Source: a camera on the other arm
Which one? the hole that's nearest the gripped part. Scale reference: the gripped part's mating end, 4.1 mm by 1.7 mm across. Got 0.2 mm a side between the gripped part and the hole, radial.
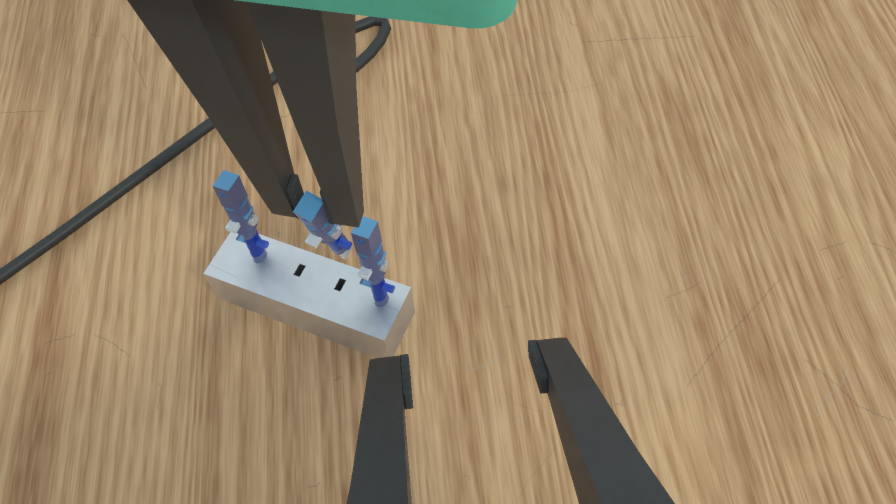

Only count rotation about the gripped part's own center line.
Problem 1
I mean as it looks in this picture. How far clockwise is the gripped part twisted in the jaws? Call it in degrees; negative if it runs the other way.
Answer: 19
